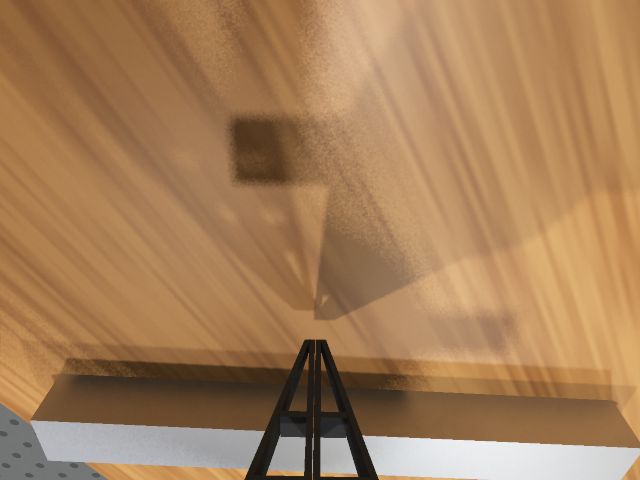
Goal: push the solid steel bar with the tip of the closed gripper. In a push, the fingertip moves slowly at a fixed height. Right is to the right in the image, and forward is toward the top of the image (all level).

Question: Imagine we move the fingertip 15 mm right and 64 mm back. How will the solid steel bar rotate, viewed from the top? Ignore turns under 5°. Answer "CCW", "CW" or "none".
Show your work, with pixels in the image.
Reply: The push goes from (315, 344) to (354, 463).
In the image, it goes mostly down.
The center of mass is at (339, 429).
The push's line passes through the center of mass.
Pushing down, through the center of mass, slides it with almost no turn.
Answer: none

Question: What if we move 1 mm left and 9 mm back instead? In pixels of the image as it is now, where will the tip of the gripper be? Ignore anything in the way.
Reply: (312, 365)

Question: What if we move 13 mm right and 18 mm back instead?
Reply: (354, 383)

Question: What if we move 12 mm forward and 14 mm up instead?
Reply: (314, 351)

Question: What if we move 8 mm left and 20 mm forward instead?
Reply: (288, 293)

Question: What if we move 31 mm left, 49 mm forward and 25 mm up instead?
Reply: (163, 257)
